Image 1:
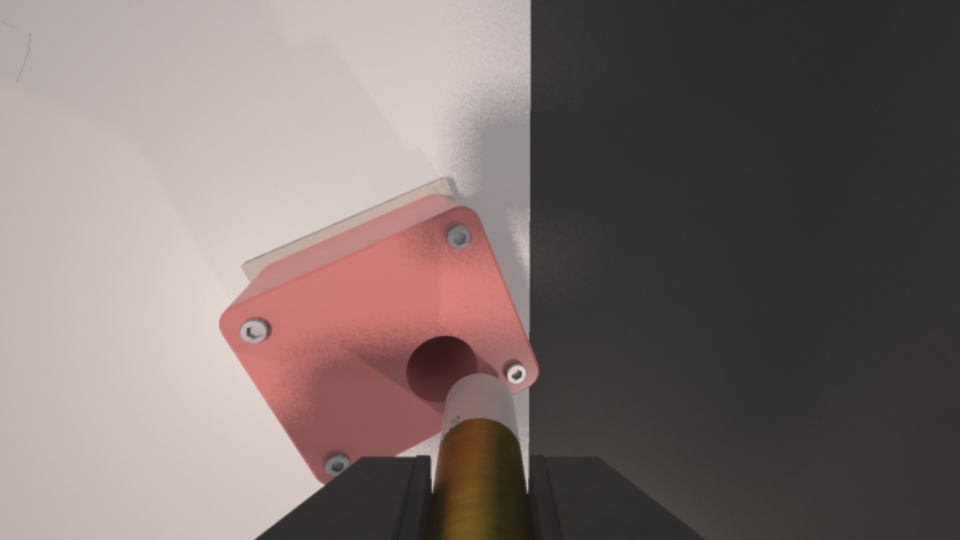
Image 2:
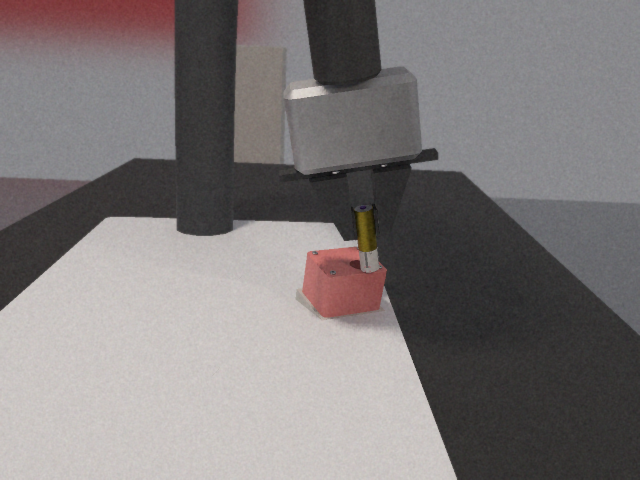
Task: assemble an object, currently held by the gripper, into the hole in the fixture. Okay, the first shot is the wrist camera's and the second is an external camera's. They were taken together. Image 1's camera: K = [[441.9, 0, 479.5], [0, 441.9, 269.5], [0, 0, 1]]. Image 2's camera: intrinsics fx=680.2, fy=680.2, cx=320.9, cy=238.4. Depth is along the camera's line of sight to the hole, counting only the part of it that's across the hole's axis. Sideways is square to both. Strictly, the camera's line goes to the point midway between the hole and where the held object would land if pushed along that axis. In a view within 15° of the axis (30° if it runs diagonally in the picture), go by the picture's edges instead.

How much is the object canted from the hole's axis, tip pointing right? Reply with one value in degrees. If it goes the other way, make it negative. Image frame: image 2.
15
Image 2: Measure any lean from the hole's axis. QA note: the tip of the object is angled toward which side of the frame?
Right
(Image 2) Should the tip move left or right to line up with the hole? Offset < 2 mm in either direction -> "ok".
Left
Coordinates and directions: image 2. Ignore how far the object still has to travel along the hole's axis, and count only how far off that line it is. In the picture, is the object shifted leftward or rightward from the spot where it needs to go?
It's shifted rightward.
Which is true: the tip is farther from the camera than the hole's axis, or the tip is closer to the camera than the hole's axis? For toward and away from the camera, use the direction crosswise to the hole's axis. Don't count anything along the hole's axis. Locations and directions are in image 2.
Closer
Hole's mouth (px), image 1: (442, 369)
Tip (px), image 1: (480, 404)
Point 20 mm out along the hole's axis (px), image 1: (463, 423)
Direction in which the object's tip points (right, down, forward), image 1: [0.00, -0.20, 0.98]
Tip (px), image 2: (370, 268)
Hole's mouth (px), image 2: (358, 264)
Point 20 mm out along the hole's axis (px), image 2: (362, 241)
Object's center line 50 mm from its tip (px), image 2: (363, 208)
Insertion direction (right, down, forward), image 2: [-0.13, 0.89, 0.43]
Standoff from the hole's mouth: 0.2 cm
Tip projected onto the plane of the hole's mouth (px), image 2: (369, 270)
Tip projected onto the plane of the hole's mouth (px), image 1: (477, 400)
